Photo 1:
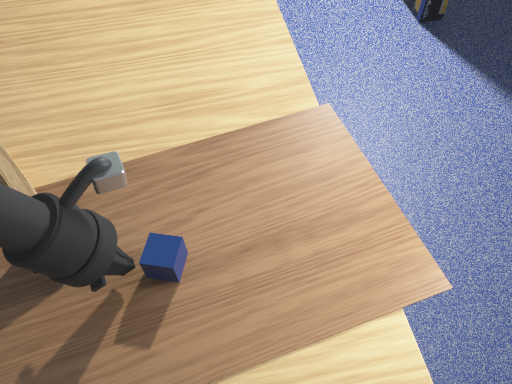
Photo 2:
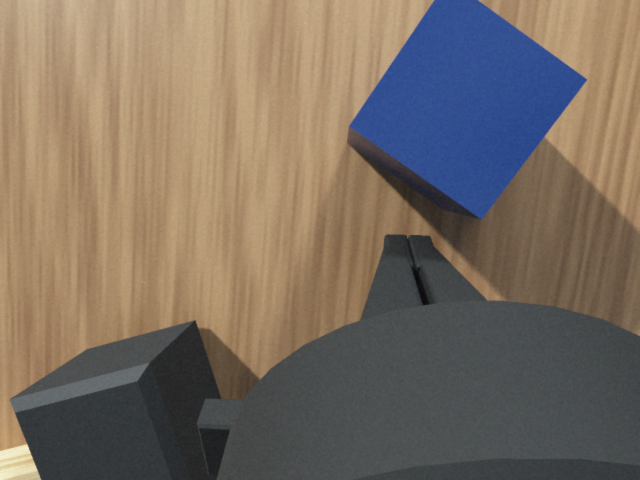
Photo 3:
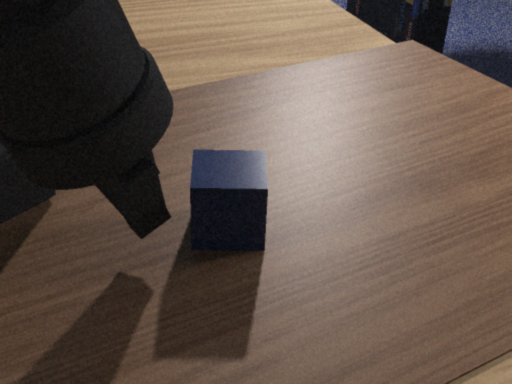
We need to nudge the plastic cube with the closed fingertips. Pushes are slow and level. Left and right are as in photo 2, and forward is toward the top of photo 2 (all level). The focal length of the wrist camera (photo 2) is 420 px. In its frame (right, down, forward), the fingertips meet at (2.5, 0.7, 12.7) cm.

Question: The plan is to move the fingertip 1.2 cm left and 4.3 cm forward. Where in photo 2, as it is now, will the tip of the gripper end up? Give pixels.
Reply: (365, 114)

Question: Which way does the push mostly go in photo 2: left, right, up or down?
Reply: up

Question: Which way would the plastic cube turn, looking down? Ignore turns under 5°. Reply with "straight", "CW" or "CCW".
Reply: CW

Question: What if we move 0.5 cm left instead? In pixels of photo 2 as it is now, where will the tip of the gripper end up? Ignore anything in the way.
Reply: (388, 262)

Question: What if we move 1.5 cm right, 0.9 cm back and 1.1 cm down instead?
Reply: (445, 284)
